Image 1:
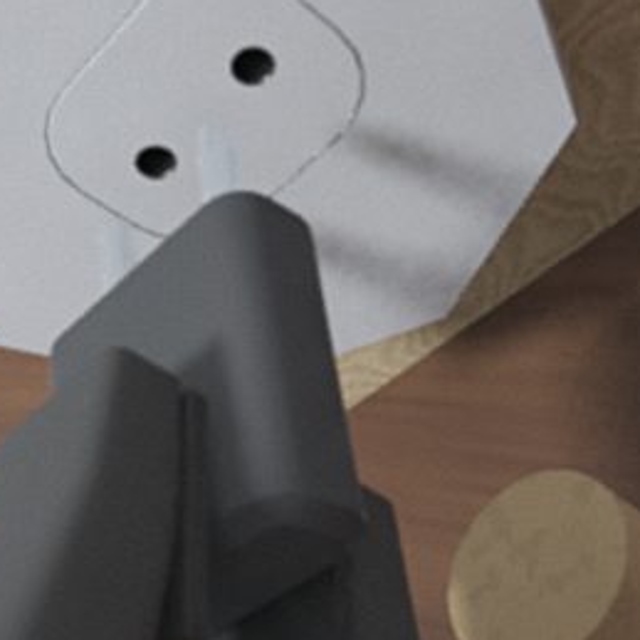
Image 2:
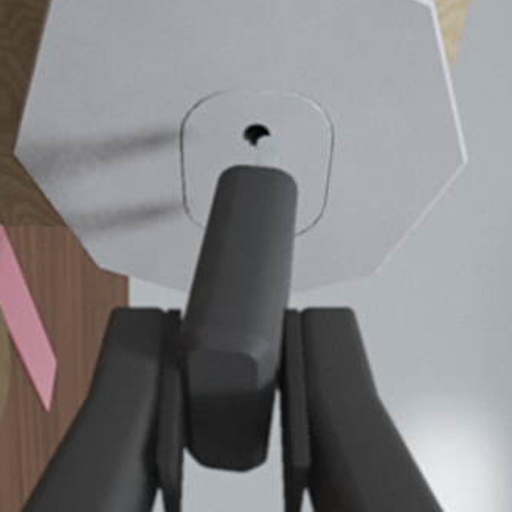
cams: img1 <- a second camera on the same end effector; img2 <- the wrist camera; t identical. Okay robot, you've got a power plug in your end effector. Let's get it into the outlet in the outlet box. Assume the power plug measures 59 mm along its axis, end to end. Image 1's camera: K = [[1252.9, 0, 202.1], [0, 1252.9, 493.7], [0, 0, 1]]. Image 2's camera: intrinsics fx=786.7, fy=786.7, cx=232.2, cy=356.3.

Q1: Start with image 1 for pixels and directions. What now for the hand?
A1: Swing the power plug's tail end 4° left and 5° to the near side, pivoting on its leading end. Shift the power plug 5 mm right and 2 mm to the near side. Then slide it straight in.
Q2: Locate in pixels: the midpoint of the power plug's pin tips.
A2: (163, 182)
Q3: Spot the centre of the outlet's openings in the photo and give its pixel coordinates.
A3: (202, 116)
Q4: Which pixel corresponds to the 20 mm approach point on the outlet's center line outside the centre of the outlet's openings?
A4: (205, 220)
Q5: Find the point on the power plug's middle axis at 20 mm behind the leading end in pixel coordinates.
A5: (176, 306)
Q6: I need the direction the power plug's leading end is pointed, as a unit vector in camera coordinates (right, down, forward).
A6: [-0.09, -0.85, 0.52]
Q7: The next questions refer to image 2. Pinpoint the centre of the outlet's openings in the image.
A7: (255, 172)
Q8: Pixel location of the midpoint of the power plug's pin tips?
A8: (266, 183)
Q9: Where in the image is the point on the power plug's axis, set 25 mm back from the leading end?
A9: (251, 268)
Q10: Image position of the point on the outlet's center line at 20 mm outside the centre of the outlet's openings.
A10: (254, 235)
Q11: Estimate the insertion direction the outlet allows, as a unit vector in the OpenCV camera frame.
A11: [0.03, -0.78, 0.62]
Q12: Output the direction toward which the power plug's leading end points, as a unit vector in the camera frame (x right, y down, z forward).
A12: [0.14, -0.76, 0.63]
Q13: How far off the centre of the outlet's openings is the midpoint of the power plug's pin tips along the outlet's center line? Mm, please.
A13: 10 mm
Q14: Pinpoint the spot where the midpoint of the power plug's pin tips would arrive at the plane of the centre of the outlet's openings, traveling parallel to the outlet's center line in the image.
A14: (266, 152)
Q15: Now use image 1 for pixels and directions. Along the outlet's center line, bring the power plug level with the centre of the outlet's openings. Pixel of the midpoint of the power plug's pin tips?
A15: (163, 132)
